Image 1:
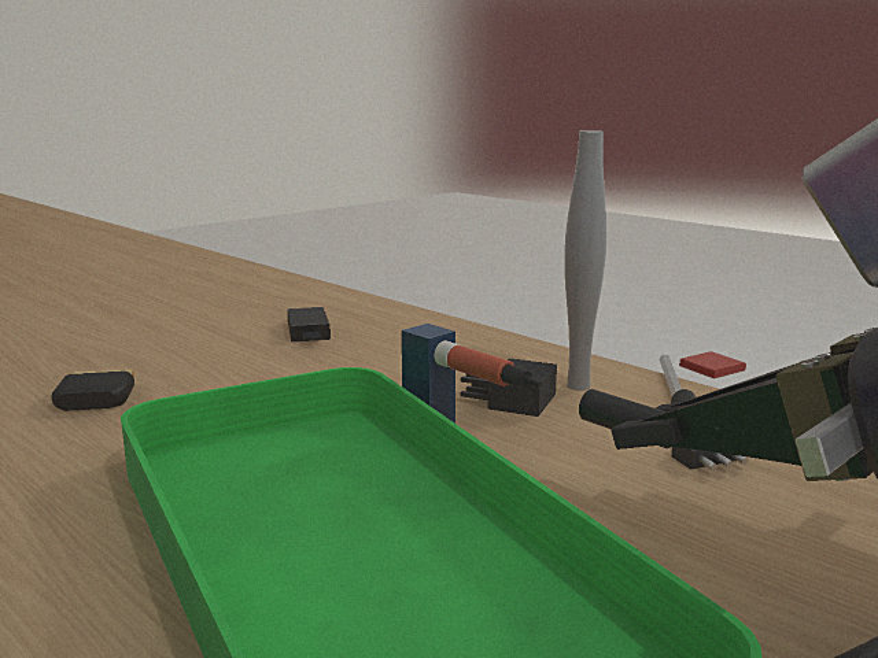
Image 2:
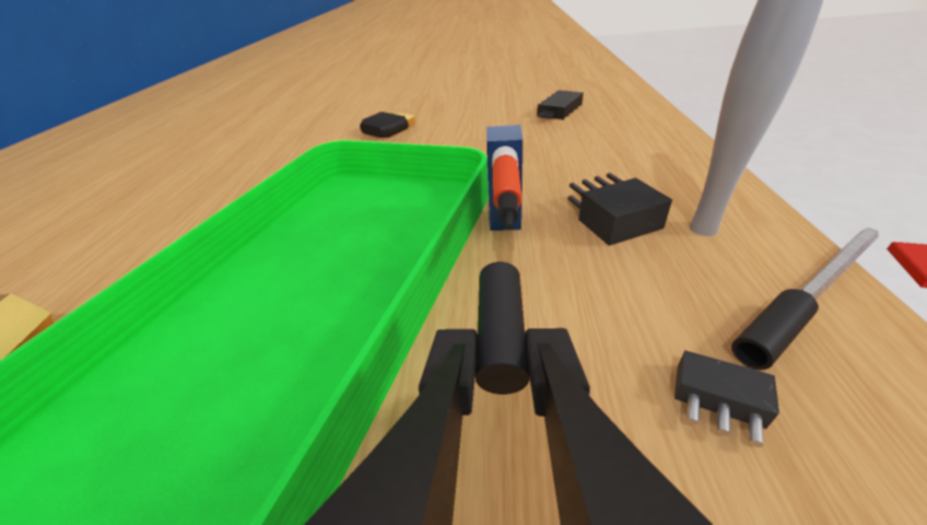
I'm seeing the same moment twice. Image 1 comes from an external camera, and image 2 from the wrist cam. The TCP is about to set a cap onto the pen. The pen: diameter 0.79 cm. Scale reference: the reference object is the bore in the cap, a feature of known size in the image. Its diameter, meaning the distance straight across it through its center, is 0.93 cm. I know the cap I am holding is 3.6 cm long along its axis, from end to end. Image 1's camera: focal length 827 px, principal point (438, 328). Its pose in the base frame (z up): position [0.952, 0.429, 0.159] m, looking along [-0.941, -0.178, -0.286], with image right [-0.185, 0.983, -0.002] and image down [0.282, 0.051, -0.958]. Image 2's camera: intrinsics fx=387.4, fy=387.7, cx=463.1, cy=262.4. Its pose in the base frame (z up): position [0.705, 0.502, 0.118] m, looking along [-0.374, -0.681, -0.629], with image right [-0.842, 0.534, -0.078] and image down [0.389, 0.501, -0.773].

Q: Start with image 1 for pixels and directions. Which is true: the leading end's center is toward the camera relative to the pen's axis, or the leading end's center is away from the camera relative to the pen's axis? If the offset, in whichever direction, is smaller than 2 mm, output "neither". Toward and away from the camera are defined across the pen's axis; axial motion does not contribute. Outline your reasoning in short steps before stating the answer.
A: Image 1: leading end at (588, 404), pen at (540, 384)
Image 2: leading end at (499, 276), pen at (509, 226)
Let g be the gap along the axis, d the offset away from image 1's camera, and s the offset downward in image 1
s ≈ 1.6 mm
In image 1 it looks 19.5 mm out along the axis: 0.81 g + 0.59 d = 19.5
In image 2 it looks -3.8 mm across the axis (right is positive): 0.88 d - 0.48 s = -3.8
Solving: g = 26.6 mm, d = -3.4 mm
Answer: Toward
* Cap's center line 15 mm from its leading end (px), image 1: (621, 415)
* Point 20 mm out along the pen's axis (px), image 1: (580, 397)
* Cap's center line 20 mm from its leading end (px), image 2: (500, 327)
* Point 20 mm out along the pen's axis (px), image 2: (511, 262)
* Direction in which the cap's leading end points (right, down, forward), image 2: [0.05, -0.63, 0.77]
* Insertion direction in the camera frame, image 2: [0.05, -0.63, 0.77]
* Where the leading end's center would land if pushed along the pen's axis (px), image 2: (498, 226)
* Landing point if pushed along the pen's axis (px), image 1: (534, 386)

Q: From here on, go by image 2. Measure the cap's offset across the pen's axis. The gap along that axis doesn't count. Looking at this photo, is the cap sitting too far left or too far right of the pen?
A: It's sitting too far left.
